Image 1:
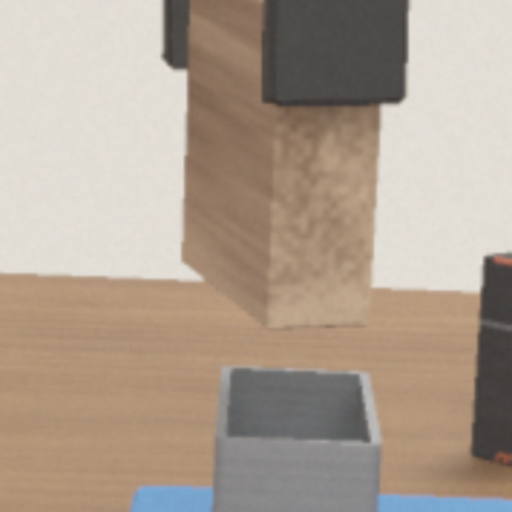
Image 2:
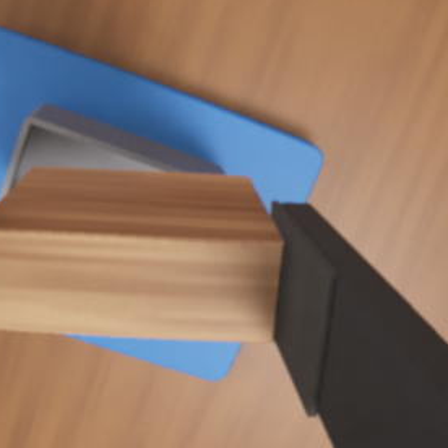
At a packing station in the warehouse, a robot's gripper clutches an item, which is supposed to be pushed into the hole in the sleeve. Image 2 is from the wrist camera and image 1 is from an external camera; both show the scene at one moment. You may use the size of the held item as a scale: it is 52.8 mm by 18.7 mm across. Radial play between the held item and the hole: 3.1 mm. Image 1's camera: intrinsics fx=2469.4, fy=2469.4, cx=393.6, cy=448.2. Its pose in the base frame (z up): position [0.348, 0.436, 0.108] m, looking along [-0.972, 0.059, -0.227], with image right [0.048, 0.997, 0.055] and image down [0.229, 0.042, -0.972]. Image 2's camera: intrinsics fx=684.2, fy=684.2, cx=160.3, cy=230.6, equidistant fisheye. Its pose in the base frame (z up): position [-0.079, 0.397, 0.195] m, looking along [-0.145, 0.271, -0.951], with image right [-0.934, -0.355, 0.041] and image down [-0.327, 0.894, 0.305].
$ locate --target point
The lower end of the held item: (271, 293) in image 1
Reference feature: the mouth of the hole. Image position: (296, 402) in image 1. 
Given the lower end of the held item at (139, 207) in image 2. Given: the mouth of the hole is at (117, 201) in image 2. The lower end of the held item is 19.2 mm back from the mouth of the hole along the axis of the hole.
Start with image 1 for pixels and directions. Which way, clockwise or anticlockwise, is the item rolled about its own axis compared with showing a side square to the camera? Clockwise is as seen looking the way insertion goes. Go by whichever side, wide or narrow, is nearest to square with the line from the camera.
anticlockwise
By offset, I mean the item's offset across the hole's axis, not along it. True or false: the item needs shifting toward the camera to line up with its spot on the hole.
True
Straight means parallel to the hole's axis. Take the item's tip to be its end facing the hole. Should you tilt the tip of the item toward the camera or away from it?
toward
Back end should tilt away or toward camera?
away
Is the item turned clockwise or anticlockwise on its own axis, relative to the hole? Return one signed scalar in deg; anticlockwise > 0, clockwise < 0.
+18.2
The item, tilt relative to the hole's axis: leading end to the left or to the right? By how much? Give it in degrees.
0.0°
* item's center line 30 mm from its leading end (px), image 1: (278, 129)
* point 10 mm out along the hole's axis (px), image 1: (299, 349)
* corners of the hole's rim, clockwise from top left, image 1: (231, 367), (359, 373), (371, 442), (225, 436)
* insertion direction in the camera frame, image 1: [-0.05, 0.97, 0.23]
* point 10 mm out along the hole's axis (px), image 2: (116, 211)
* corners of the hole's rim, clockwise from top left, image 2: (30, 123), (232, 196), (199, 275), (2, 207)
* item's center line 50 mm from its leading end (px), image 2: (127, 278)
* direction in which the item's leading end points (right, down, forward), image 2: [0.01, -0.28, 0.96]
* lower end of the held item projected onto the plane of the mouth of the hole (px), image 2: (138, 188)
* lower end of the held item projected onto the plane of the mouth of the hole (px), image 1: (266, 396)
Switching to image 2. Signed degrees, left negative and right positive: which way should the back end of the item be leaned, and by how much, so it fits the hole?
+3.1°
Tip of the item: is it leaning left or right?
Right.
